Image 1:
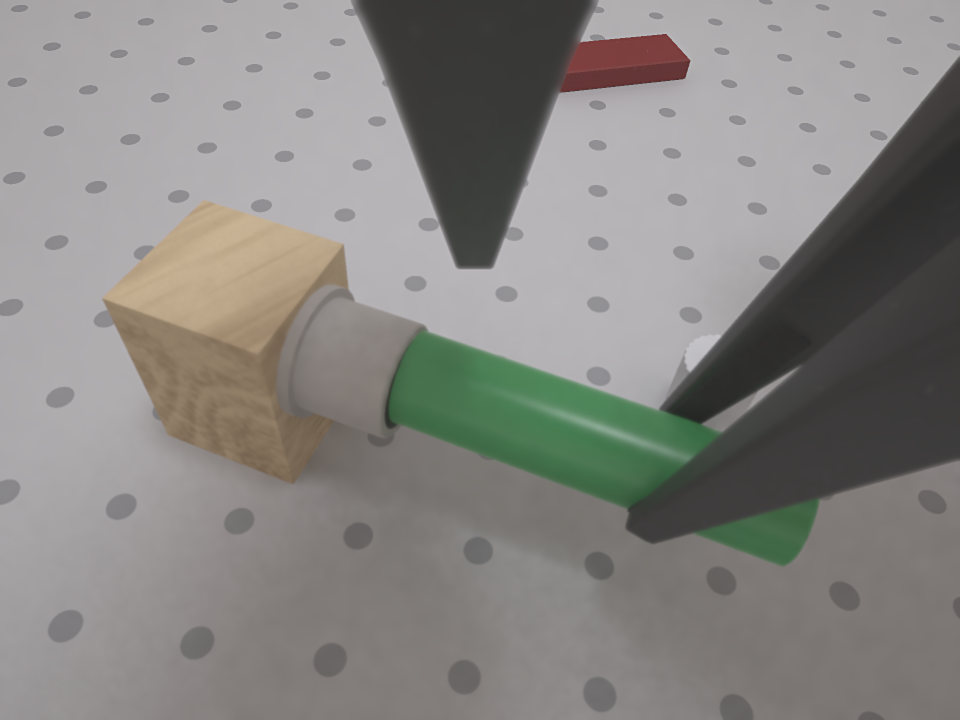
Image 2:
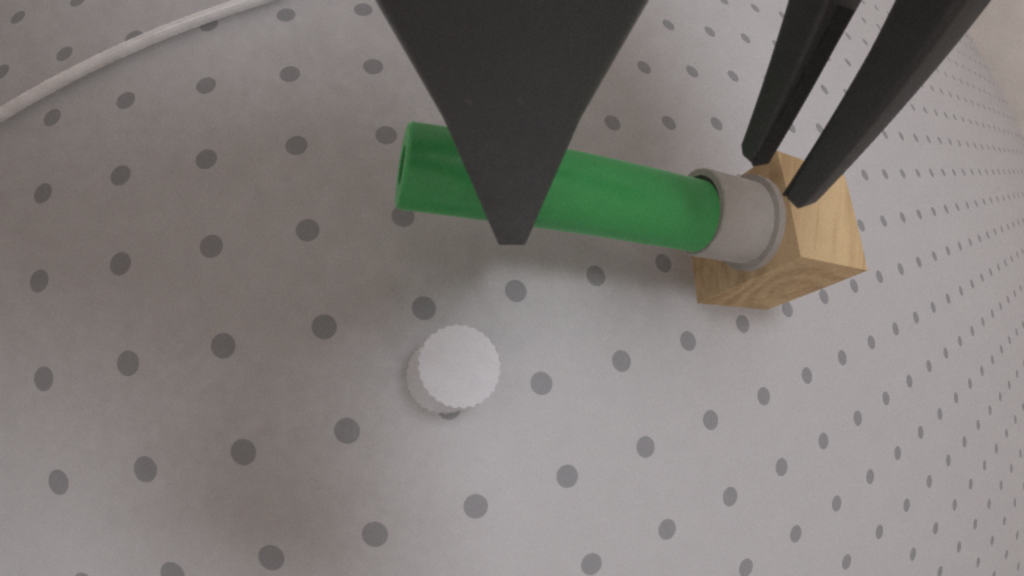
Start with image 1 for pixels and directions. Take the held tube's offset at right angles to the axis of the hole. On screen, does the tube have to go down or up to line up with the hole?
Down
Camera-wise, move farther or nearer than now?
Nearer
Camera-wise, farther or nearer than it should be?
Farther
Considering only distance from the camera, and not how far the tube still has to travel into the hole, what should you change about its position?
Move it closer to the camera
